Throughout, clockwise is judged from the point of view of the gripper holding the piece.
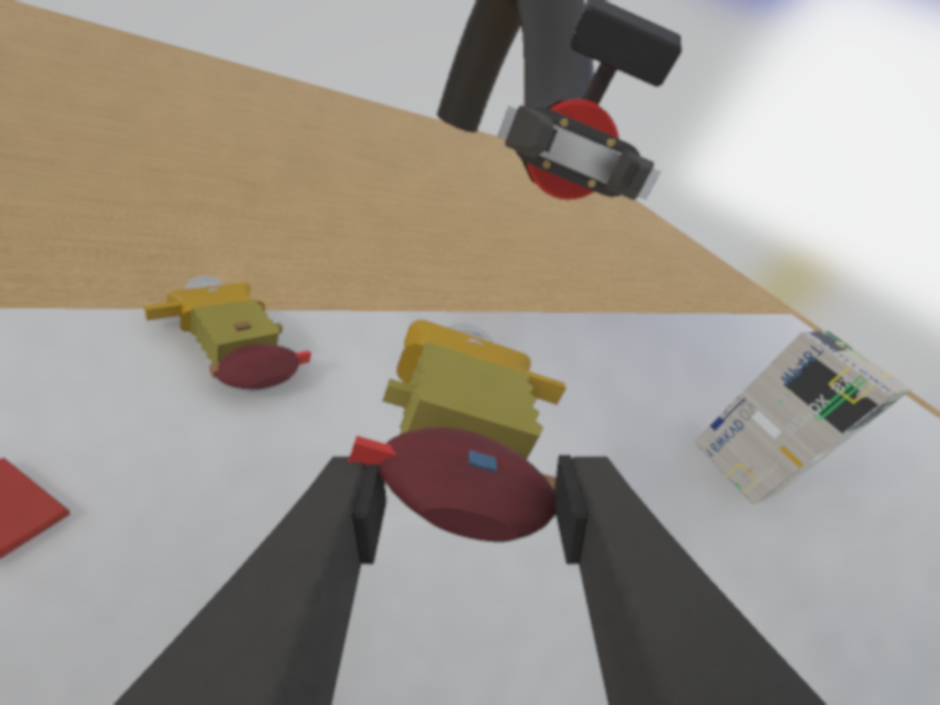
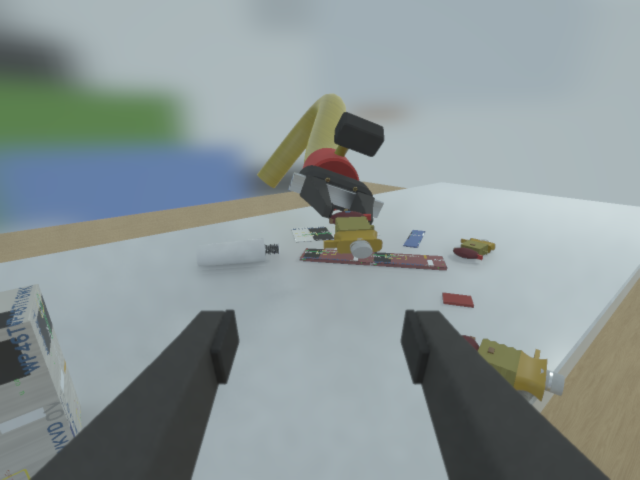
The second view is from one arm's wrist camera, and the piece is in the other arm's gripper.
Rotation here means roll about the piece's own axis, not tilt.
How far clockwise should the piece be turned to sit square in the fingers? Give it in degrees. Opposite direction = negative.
-20.5
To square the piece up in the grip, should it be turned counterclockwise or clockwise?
counterclockwise
